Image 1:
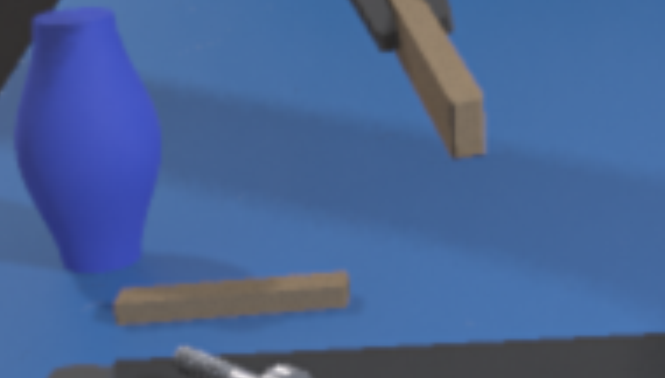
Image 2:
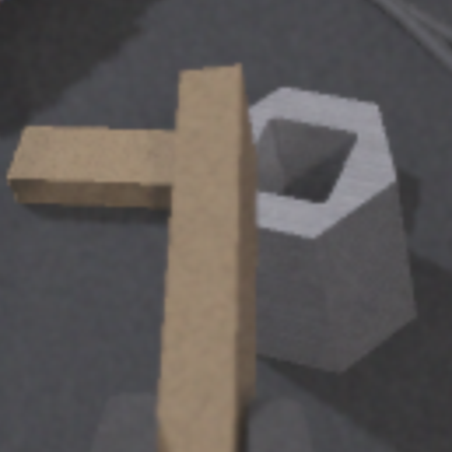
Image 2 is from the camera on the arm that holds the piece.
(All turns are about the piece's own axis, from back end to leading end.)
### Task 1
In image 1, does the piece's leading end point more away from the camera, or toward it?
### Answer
Toward

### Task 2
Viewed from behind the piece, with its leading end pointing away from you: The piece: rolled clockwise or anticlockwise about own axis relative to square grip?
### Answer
Anticlockwise
